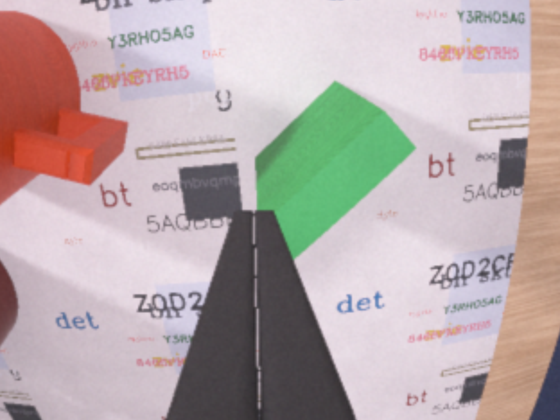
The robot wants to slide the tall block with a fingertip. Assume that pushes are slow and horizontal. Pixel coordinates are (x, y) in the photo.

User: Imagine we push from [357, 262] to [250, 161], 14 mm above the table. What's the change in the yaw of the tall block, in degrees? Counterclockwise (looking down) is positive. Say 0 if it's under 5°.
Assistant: -41
